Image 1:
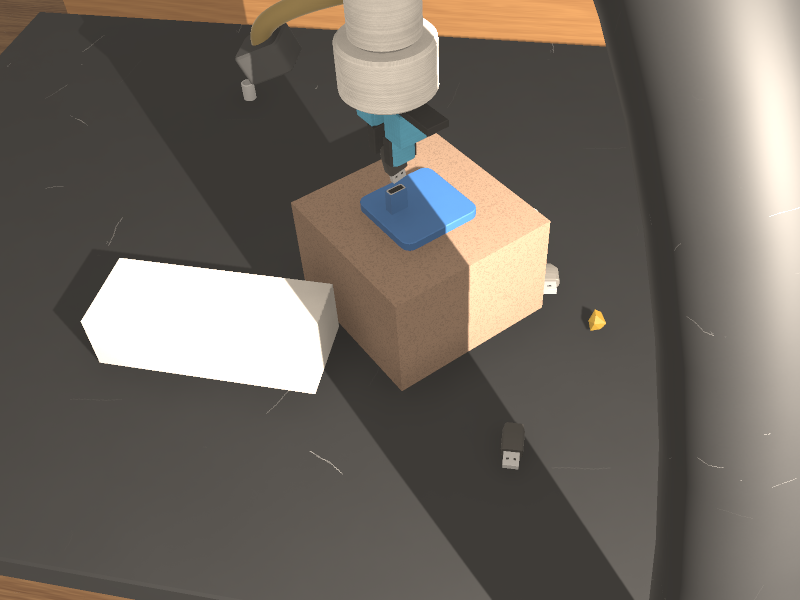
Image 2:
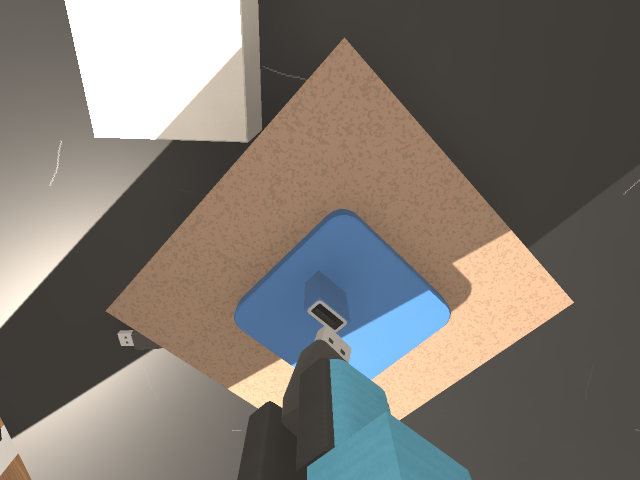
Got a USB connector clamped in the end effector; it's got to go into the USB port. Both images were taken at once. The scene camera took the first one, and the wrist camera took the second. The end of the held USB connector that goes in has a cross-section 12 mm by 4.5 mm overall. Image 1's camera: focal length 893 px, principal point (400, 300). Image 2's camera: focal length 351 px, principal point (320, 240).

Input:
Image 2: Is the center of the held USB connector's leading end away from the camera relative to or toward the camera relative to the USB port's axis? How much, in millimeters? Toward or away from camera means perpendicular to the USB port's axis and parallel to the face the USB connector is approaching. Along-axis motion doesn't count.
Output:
2 mm away
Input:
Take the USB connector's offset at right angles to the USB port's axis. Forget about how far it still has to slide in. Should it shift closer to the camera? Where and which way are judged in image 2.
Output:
Yes
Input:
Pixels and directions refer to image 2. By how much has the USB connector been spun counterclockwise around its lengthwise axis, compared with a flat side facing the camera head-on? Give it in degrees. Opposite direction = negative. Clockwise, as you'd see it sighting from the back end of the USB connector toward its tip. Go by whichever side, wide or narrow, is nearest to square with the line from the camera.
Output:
-32
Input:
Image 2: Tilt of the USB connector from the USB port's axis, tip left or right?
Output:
Right
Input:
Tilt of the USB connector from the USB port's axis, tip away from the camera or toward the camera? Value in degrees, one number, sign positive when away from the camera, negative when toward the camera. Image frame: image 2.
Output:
5
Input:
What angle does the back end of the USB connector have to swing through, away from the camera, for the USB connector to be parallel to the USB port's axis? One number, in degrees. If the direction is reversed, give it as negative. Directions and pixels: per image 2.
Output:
5
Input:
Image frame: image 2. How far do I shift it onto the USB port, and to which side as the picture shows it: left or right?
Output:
2 mm to the left
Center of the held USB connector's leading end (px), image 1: (398, 178)
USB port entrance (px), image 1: (395, 189)
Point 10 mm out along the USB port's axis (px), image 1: (395, 179)
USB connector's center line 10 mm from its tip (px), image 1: (396, 169)
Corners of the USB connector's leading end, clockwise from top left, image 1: (390, 180), (403, 172), (406, 175), (394, 184)
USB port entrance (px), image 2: (327, 316)
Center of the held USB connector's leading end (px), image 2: (334, 339)
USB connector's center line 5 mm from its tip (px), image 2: (332, 348)
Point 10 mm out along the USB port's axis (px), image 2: (328, 335)
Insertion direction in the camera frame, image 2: [-0.02, -0.41, 0.91]
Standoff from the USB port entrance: 9 mm
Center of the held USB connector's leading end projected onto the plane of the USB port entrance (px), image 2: (333, 321)
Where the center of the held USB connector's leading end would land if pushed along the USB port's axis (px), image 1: (399, 187)
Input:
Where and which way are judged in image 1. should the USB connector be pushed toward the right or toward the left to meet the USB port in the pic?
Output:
toward the left
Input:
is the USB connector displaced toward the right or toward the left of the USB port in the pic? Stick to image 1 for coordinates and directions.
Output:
toward the right
